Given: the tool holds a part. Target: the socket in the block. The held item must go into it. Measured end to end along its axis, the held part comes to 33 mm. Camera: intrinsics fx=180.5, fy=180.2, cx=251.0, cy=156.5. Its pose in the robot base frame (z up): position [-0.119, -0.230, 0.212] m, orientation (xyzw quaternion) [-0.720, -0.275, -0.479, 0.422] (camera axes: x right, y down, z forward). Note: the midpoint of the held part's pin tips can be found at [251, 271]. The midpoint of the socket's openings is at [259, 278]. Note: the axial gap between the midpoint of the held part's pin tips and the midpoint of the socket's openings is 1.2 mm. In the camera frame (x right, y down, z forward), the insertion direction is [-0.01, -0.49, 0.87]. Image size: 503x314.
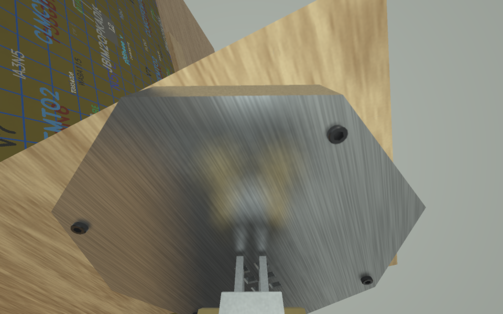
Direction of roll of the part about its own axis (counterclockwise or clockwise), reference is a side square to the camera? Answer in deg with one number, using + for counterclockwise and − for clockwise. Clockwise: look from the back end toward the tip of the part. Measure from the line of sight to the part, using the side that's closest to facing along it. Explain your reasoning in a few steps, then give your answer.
Across its tip, its midline runs from [237, 271] to [265, 271]
Square to the camera, that would run from [237, 271] to [265, 271]
So it's rolled about 0°
Answer: 0
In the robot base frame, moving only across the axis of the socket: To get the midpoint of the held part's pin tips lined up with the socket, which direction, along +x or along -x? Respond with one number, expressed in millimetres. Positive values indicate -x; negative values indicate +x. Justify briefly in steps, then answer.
Move right ≈ 3.1 mm, along [0.37, 0.00, 0.93]
Move to the far side ≈ 7.4 mm, along [0.93, 0.00, -0.37]
x: 3.1 × 0.37 + 7.4 × 0.93 = 8.0 mm
Answer: -8.0
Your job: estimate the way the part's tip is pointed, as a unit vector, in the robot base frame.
[0.02, 1.00, 0.00]
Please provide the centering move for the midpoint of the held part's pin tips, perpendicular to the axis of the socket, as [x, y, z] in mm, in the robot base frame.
[8.0, 0.0, 0.2]
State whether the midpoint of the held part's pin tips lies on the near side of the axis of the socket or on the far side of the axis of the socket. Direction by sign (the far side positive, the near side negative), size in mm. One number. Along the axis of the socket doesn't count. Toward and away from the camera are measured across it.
-7.4
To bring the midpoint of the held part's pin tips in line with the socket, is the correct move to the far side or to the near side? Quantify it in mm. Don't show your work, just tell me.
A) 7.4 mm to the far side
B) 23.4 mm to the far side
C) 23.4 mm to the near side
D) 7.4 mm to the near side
A
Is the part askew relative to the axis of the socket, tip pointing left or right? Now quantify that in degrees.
0 degrees
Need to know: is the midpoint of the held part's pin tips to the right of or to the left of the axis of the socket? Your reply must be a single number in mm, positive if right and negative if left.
-3.1
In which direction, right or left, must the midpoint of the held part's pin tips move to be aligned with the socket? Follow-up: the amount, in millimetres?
Right, 3.1 mm
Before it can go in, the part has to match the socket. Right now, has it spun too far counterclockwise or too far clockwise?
clockwise
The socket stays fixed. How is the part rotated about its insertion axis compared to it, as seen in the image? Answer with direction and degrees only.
clockwise 23 degrees
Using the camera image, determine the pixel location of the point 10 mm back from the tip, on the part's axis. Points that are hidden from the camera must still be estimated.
[251, 302]
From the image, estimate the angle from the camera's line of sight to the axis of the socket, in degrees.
63 degrees
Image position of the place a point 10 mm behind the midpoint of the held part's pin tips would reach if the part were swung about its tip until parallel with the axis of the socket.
[251, 302]
